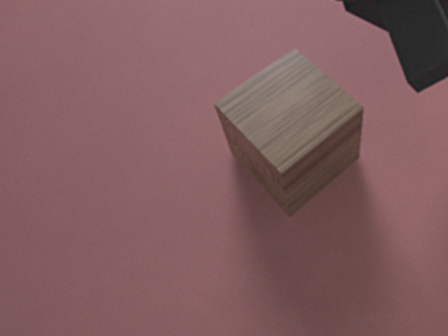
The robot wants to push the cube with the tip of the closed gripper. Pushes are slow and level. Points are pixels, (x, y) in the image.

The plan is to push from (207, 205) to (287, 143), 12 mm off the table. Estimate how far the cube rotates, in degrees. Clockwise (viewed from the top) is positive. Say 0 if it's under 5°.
0
